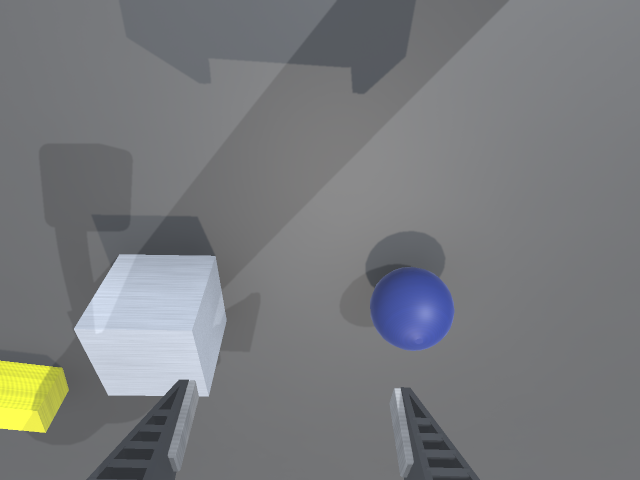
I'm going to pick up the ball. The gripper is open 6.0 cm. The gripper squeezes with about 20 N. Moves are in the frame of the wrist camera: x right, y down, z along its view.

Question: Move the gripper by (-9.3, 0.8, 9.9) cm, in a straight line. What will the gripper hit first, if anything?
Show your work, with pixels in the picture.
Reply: Path of the gripper's tip: (295, 391) to (138, 339)
Height above the table: 11.5 cm to 4.1 cm
After 10.7 cm, a finger hits the steel cube at (94, 338).
Answer: The steel cube

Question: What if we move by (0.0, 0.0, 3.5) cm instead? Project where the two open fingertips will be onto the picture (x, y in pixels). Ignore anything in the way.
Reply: (224, 356) and (376, 361)
